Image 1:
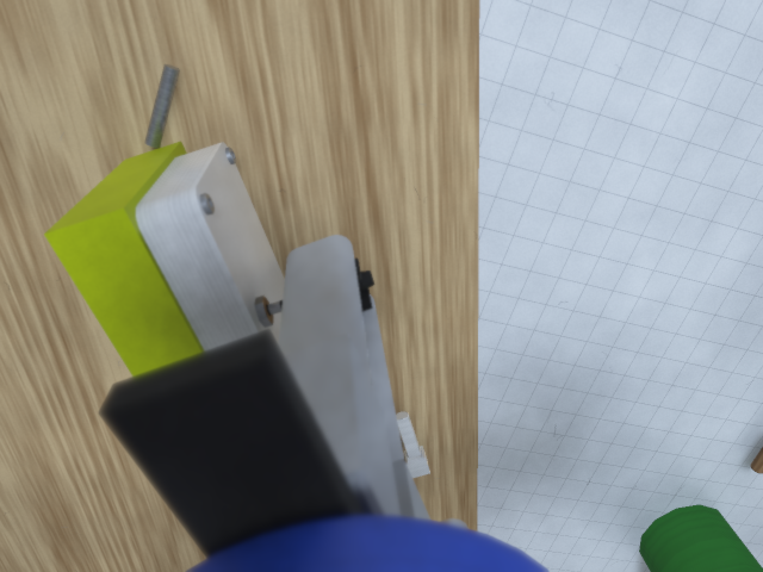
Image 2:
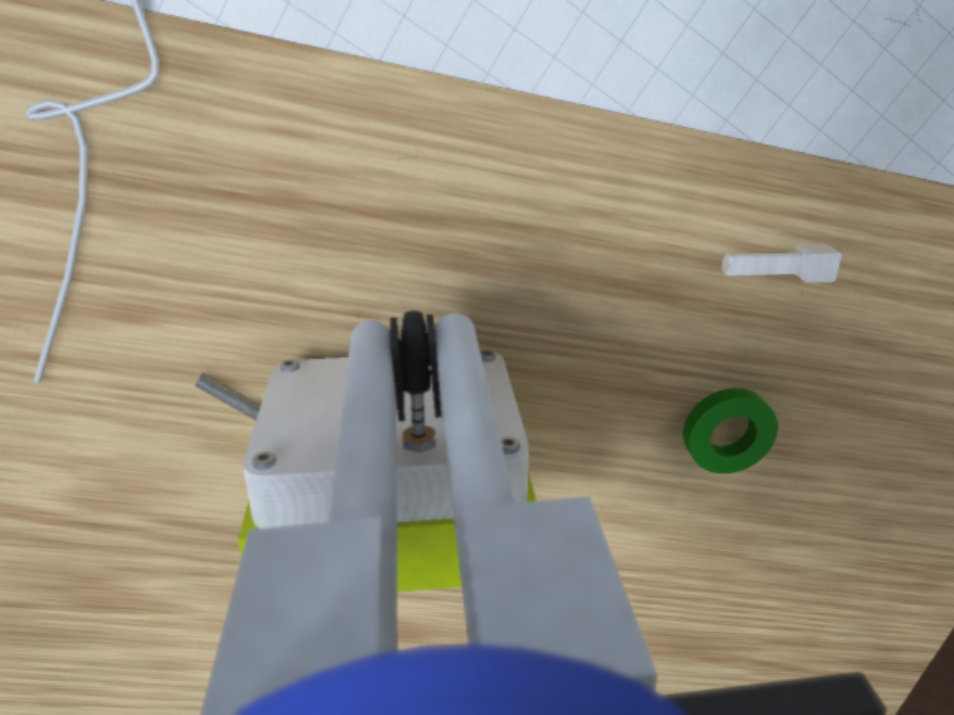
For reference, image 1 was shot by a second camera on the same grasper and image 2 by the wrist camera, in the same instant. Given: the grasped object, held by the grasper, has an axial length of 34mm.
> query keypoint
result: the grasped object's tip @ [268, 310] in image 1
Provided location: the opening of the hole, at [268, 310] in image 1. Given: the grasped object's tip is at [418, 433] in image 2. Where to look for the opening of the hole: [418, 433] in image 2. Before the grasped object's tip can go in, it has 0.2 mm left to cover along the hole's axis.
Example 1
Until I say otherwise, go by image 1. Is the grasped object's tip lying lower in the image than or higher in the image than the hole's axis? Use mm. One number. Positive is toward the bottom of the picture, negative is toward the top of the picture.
0.0
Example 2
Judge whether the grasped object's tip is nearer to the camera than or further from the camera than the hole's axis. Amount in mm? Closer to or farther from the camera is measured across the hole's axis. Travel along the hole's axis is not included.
0.0 mm
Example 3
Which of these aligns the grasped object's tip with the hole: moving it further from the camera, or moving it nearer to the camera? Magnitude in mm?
0.0 mm
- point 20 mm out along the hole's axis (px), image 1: [328, 291]
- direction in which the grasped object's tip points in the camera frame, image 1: [-0.95, 0.30, 0.04]
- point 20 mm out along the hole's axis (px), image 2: [415, 367]
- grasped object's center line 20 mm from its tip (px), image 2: [415, 366]
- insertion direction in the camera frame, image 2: [0.00, 0.89, 0.46]
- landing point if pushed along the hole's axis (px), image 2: [418, 433]
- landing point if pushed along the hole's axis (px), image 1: [268, 310]
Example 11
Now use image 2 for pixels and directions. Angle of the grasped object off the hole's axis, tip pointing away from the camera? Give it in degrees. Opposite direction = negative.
0.0
